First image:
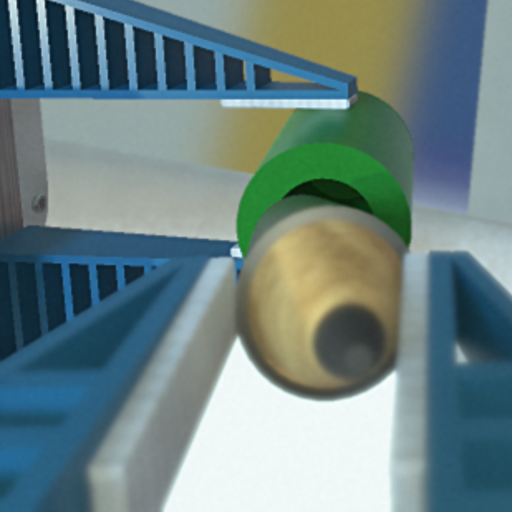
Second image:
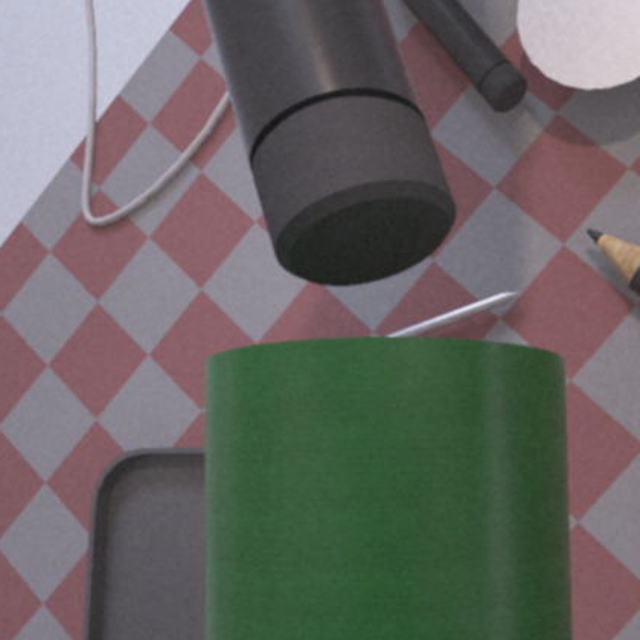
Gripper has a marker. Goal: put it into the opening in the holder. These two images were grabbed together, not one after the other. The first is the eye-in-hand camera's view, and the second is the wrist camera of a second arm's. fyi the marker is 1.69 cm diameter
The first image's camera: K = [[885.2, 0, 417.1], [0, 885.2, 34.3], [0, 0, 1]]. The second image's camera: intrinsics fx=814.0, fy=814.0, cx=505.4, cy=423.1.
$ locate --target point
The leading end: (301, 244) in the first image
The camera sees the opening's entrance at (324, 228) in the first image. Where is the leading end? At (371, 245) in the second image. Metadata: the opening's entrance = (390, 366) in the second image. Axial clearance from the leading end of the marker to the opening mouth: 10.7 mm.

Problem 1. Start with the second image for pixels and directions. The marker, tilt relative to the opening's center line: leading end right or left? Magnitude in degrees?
Right, 15.4°

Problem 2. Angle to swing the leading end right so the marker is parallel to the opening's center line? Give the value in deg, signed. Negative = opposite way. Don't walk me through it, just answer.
-15.4

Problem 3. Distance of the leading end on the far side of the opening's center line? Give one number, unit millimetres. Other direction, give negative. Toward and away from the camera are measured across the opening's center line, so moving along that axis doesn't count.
-2.5

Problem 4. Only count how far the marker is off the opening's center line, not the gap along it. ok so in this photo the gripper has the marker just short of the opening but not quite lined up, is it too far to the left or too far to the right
too far to the left

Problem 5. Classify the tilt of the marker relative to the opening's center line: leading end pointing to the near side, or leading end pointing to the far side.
Near side

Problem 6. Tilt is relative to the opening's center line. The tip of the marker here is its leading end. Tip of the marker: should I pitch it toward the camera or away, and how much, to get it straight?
Away, 13.1°
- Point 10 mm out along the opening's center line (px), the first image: (317, 249)
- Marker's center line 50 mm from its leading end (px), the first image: (315, 273)
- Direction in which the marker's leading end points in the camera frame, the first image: [-0.16, 0.16, 0.97]
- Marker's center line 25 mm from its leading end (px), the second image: (300, 22)
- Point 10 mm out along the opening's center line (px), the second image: (389, 260)
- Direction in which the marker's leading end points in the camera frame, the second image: [0.32, 0.92, -0.23]
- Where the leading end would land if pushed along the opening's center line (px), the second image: (372, 362)
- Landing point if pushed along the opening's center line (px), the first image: (308, 222)

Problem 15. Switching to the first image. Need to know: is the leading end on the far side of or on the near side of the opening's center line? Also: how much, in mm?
Near side, 0.2 mm
